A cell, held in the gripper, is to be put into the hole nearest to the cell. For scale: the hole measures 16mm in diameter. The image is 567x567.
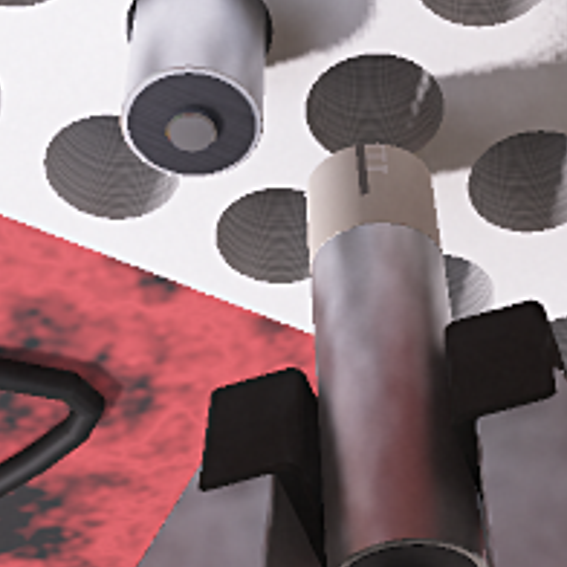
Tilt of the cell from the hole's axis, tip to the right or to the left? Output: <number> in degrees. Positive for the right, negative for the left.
-1
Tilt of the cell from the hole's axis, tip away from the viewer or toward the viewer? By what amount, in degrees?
toward, 5°
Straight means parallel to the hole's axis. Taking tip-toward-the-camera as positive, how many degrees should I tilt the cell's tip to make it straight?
-5 degrees
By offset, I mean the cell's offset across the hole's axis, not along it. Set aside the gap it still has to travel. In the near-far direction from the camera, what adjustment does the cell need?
Move it nearer the camera.
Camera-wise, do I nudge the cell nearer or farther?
nearer
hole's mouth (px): (374, 110)
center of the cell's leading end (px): (369, 187)
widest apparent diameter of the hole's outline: 139 px
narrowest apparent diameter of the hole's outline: 110 px
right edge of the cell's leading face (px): (432, 182)
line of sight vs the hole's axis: 37°
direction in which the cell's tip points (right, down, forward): [-0.07, -0.71, 0.71]
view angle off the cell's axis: 45°
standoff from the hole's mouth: 0.79 cm
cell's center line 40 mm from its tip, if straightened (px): (387, 470)
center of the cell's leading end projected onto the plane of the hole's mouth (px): (366, 143)
